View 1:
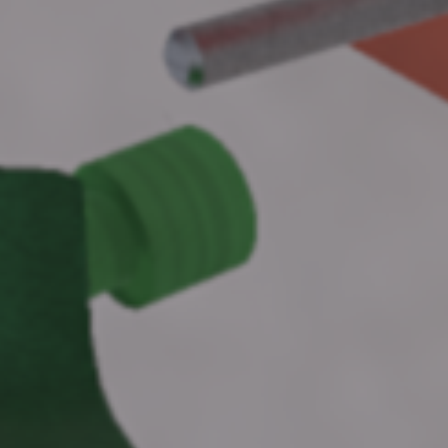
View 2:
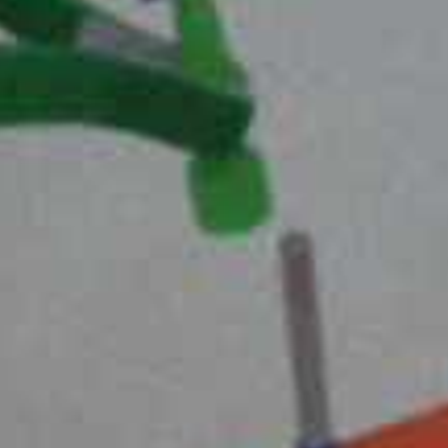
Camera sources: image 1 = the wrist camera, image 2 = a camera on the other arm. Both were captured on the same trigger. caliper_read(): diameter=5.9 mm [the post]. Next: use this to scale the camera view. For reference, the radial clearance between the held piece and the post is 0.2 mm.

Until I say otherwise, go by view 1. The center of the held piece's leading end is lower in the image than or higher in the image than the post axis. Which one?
Lower
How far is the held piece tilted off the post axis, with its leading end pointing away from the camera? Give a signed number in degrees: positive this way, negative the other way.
1.5
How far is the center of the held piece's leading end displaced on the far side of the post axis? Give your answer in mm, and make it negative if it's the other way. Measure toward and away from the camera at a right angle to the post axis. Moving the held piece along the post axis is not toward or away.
-0.1
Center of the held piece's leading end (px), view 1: [212, 195]
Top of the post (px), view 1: [176, 62]
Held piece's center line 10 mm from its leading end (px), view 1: [118, 233]
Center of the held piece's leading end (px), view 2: [235, 217]
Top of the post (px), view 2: [294, 237]
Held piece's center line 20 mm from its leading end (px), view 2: [214, 112]
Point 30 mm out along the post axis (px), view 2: [276, 71]
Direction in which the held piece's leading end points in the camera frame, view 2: [0.12, 0.90, 0.41]
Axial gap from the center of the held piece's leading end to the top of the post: 0.8 mm
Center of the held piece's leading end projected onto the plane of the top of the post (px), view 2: [235, 221]
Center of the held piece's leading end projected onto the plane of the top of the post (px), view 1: [220, 192]
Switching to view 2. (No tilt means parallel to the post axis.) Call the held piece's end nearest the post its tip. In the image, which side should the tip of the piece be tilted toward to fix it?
Left
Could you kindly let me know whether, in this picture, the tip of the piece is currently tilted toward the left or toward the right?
The tip is tilted toward the right.
